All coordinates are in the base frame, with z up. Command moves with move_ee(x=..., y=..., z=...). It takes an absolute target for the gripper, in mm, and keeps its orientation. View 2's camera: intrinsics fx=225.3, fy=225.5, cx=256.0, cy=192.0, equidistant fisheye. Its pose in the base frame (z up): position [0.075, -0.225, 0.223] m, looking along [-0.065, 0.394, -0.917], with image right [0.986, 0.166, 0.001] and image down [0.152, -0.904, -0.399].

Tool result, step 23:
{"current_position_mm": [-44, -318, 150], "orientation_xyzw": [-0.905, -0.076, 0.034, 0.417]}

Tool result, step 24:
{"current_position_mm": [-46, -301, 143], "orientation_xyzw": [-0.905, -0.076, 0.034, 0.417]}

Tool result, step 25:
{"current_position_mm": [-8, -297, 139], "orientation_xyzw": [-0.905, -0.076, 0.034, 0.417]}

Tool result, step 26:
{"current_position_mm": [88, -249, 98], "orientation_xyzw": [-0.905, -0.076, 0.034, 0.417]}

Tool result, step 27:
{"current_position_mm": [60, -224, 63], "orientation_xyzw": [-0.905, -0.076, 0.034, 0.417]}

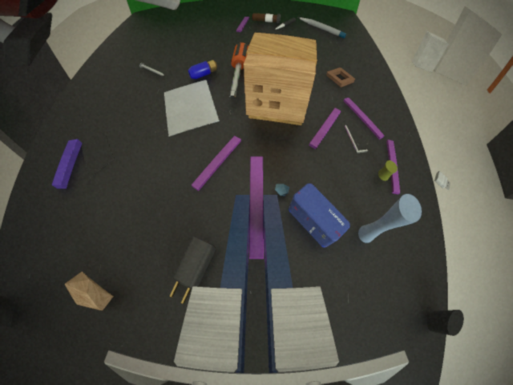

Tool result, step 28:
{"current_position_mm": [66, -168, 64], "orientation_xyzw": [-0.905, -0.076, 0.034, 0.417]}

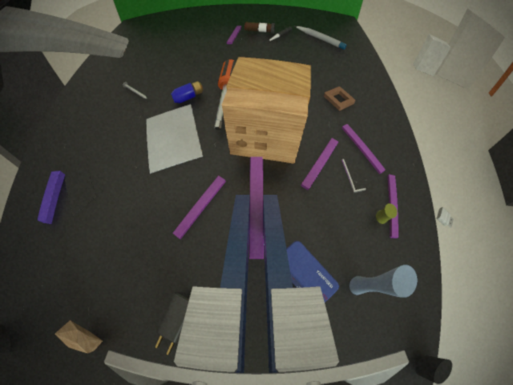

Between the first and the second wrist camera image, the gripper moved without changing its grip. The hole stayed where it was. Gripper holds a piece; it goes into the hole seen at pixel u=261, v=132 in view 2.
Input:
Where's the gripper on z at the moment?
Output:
64
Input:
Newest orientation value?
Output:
[-0.905, -0.076, 0.034, 0.417]
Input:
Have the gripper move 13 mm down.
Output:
move_ee(x=66, y=-168, z=51)
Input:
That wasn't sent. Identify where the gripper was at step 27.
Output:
[60, -224, 63]
